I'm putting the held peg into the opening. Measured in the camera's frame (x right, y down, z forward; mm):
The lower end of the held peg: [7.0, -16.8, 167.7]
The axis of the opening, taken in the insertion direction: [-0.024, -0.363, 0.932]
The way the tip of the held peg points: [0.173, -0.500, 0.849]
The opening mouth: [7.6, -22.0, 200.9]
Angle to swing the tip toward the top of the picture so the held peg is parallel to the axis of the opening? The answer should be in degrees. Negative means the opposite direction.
-9

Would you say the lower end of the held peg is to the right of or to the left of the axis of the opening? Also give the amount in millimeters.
1.4 mm left

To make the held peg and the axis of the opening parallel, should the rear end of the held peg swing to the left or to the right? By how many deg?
11° right

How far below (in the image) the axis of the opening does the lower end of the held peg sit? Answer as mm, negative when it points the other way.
-7.2
